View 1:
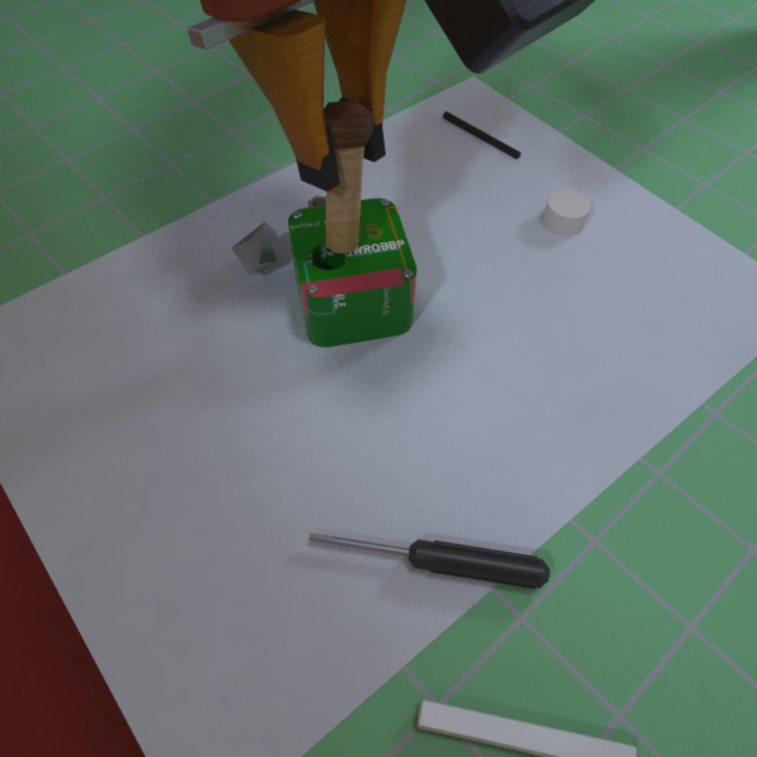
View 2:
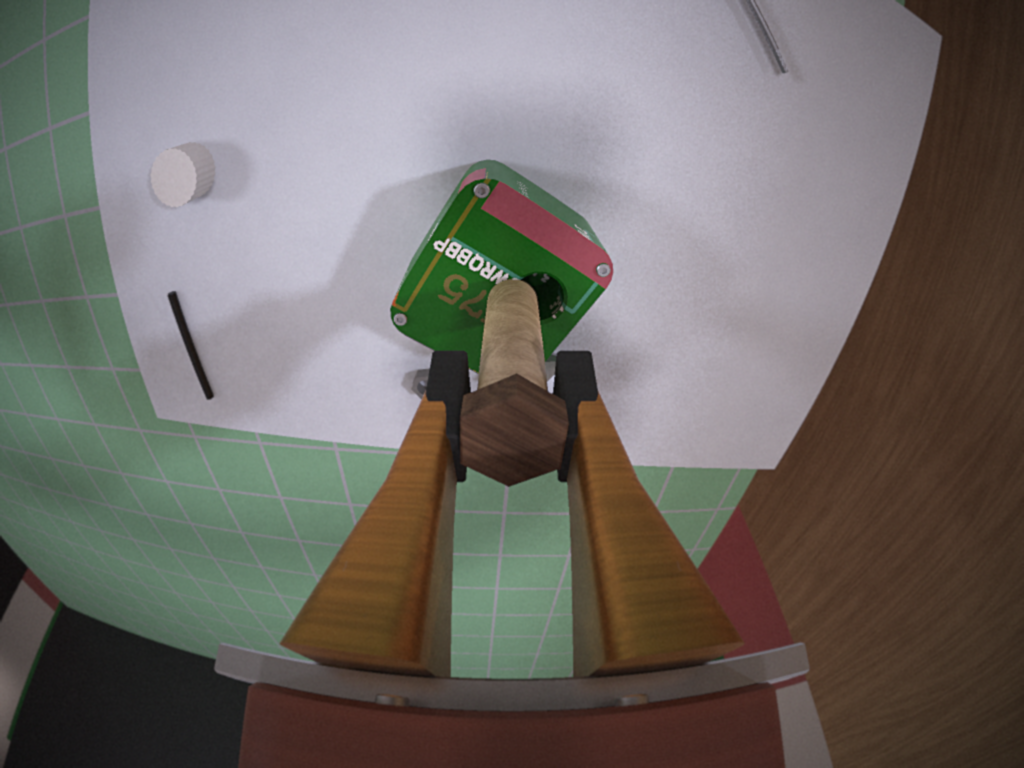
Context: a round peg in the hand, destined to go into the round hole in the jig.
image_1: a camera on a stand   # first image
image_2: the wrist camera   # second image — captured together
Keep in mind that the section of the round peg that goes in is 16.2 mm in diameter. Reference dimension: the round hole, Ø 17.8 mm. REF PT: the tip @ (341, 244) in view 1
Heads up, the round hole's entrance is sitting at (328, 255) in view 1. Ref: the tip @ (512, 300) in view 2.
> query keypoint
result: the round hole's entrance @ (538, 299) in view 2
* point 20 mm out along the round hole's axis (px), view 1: (326, 225)
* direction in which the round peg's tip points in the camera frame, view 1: [-0.07, 0.54, 0.84]
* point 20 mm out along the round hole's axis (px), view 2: (543, 327)
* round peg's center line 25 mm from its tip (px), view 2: (512, 333)
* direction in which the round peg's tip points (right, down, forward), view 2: [0.00, -0.54, 0.84]
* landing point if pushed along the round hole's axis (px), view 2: (512, 297)
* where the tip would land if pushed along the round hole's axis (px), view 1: (342, 247)

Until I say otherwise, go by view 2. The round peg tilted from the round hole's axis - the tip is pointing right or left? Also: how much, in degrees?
1 deg right

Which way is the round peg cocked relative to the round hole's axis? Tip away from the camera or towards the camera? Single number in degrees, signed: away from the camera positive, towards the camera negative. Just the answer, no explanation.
4

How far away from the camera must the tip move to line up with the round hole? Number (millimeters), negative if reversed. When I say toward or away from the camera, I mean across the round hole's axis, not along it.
1.7

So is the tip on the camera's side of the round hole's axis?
yes

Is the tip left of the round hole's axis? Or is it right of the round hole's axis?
left

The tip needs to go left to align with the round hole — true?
no

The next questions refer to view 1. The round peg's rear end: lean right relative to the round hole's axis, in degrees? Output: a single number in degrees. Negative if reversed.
3

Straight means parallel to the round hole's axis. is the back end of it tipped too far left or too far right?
right
